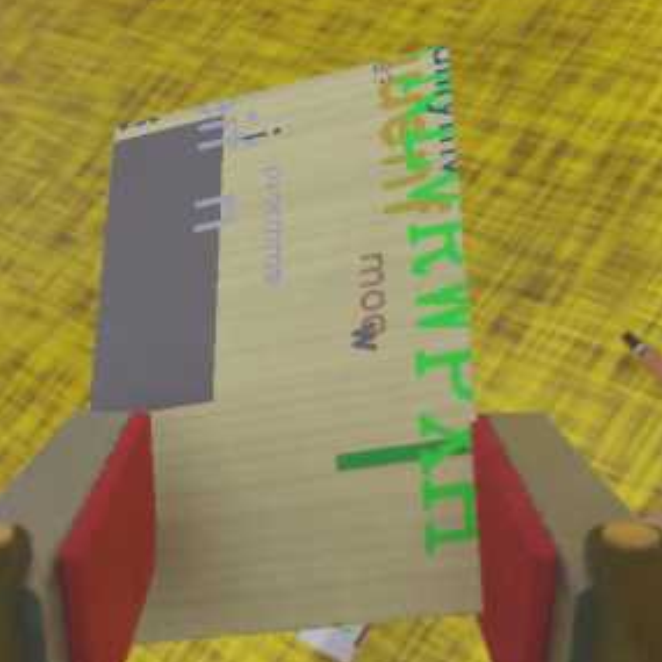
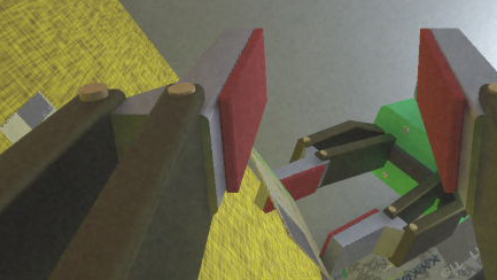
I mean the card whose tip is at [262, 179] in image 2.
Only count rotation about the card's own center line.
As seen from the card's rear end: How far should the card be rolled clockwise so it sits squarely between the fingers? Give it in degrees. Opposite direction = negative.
18
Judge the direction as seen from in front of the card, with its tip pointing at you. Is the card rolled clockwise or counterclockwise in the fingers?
Clockwise
